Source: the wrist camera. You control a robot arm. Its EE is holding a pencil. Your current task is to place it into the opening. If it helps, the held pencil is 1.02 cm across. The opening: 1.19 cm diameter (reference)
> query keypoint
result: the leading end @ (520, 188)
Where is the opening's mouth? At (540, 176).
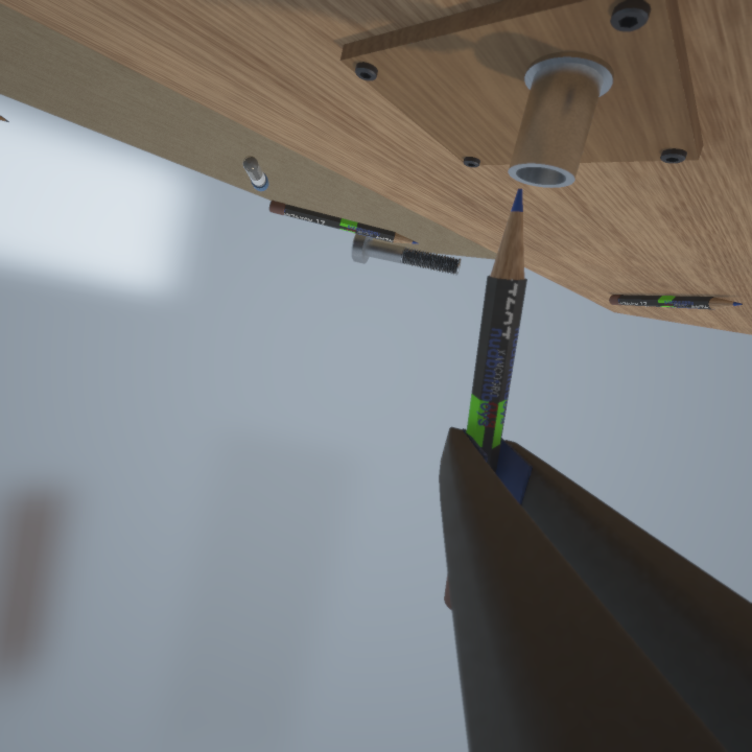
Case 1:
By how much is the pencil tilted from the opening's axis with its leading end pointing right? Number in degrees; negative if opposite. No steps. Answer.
-7
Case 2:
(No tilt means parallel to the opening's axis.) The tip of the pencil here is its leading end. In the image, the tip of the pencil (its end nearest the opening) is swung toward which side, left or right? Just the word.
left
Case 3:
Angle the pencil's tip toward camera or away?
away
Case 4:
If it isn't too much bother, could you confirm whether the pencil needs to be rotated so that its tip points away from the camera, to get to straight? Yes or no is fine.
Yes
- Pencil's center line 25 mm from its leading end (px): (505, 290)
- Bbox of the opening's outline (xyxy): [515, 166, 566, 184]
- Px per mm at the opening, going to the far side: 1.5
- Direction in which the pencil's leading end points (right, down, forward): [0.05, -0.95, -0.31]
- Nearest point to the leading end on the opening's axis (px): (536, 192)
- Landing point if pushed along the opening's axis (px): (524, 172)
